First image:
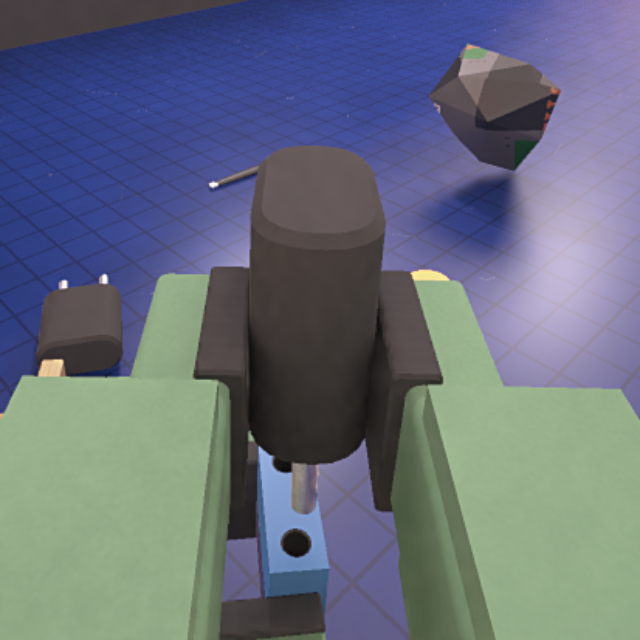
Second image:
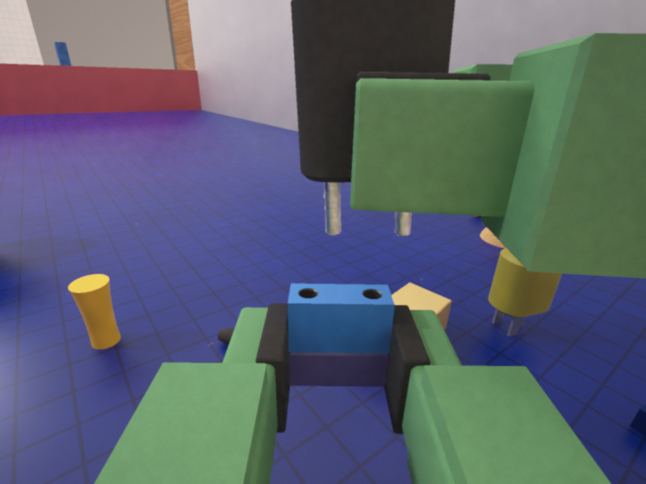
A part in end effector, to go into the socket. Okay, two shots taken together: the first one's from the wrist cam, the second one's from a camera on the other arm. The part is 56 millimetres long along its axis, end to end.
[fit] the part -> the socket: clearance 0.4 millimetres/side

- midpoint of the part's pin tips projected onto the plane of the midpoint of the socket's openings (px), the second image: (363, 292)

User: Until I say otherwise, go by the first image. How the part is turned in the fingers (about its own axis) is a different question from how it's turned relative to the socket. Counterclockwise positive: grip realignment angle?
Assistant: +2°

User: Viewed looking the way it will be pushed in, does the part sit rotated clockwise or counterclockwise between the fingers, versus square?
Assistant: clockwise

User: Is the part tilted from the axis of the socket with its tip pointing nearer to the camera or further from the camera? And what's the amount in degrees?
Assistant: nearer, 3°

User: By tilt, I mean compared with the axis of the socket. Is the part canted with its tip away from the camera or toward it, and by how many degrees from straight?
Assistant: Tip toward the camera, 3°
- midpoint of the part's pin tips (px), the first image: (303, 462)

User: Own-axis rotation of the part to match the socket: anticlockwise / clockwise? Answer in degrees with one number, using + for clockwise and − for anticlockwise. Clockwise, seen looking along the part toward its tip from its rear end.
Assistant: -8

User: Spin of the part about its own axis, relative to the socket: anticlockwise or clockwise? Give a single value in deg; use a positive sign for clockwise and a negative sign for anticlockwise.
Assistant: 8
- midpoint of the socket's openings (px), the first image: (290, 499)
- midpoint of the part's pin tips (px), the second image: (367, 233)
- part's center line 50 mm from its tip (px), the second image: (370, 25)
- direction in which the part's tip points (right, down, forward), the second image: [0.03, 0.92, 0.39]
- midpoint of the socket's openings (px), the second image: (340, 293)
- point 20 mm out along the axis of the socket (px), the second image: (343, 230)

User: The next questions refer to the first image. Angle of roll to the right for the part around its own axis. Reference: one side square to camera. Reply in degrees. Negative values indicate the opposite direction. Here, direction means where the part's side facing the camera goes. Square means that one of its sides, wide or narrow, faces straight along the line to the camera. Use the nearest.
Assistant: 2
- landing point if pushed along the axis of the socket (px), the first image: (298, 529)
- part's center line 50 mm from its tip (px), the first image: (315, 220)

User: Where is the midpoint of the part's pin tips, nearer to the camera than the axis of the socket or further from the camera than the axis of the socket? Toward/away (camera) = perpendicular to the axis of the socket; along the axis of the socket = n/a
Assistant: nearer
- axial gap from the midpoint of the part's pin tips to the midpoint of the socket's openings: 18.9 mm

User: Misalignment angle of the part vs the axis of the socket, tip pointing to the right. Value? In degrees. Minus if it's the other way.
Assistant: 1
